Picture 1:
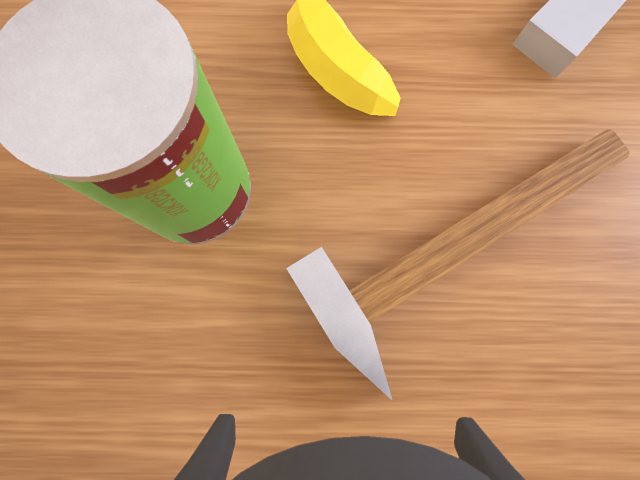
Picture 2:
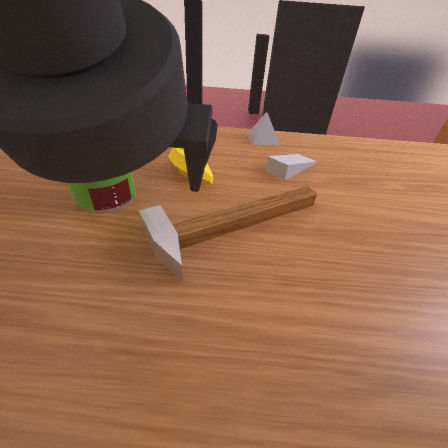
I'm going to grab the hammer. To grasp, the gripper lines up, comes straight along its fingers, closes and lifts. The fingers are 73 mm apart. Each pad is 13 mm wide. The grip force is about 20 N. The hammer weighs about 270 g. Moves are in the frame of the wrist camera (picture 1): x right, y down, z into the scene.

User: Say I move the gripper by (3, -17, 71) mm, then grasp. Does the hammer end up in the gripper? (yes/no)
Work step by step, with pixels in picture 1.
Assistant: Open fingertips: (268, 333) and (416, 335)
Their height above the table: 27 mm
Way in: clear.
Between the pads: nothing. They close 3 mm short of it.
Answer: no

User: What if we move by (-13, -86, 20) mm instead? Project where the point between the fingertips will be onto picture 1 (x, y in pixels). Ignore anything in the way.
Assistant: (307, 179)

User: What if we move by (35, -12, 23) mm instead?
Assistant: (432, 374)

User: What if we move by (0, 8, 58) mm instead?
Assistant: (338, 393)

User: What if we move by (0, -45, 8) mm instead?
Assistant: (343, 292)

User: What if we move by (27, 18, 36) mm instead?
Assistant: (406, 436)

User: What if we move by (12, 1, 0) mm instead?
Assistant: (381, 432)

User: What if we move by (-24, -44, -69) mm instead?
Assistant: (230, 350)

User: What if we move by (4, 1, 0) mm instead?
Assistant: (357, 434)
